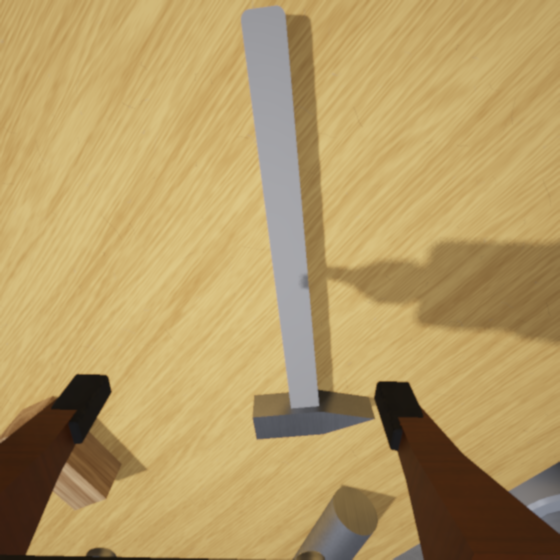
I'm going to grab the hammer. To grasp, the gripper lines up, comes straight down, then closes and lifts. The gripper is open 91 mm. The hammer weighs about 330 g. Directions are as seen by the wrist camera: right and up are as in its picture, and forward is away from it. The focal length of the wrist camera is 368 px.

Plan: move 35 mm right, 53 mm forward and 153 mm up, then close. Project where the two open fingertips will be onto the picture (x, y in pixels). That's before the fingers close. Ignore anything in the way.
[232, 39] and [418, 46]

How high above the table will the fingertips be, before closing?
8 mm

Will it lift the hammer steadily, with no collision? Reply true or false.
false
